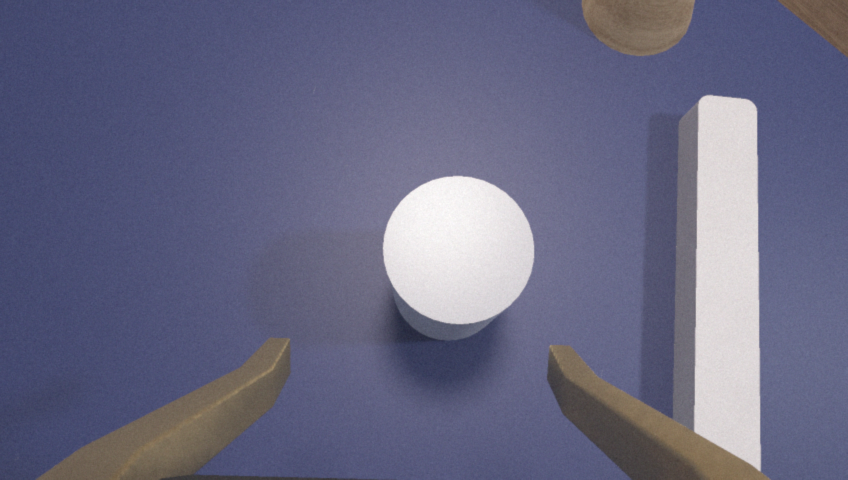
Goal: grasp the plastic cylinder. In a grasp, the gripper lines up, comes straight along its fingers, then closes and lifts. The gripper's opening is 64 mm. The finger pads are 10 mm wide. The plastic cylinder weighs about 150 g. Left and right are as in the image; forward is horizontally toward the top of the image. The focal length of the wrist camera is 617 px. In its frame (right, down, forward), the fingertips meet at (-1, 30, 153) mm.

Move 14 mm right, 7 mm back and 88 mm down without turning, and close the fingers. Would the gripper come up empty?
Yes

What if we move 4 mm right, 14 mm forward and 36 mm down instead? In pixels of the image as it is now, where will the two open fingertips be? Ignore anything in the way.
(329, 314) and (535, 319)

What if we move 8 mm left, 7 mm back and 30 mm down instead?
(281, 386) and (499, 391)
